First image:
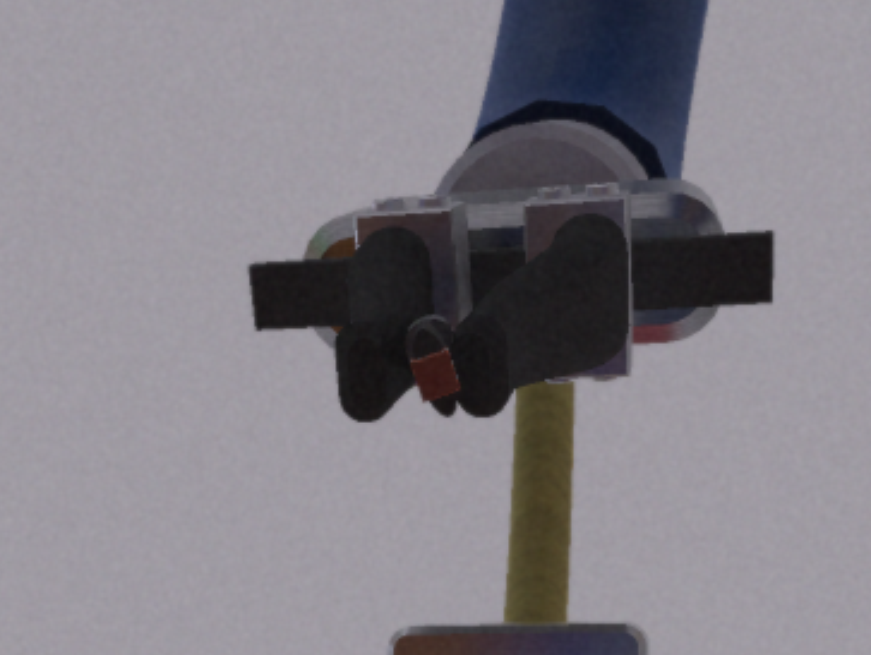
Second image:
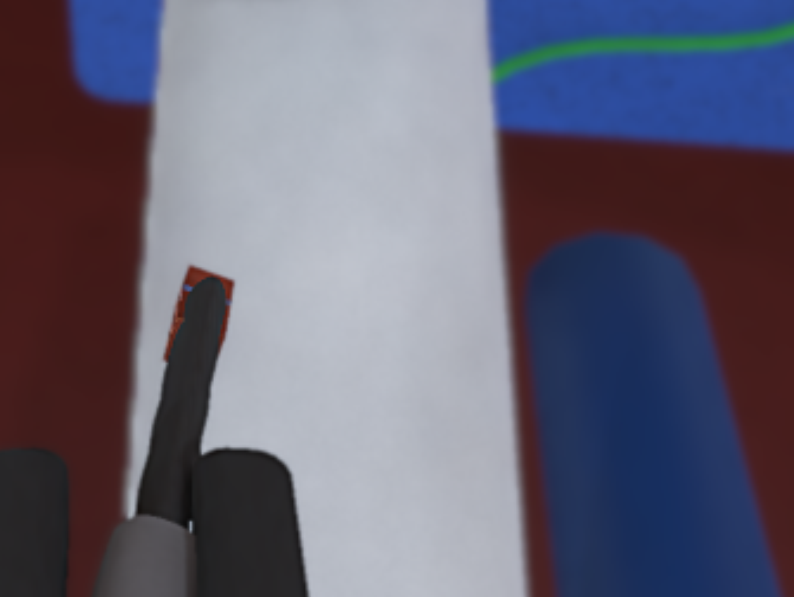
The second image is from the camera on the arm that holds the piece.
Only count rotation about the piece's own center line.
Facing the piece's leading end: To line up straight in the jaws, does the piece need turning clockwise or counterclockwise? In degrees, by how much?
Clockwise, 16.1°
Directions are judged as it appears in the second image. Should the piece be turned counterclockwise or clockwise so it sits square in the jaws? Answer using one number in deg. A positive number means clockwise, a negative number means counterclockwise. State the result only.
-16.1
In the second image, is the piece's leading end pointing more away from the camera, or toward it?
Away
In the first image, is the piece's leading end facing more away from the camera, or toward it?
Toward
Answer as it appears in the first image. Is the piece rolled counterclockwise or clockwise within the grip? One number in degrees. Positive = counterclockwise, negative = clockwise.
16.1
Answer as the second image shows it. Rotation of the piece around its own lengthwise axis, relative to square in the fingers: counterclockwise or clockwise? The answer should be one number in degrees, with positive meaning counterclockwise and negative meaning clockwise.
-16.1
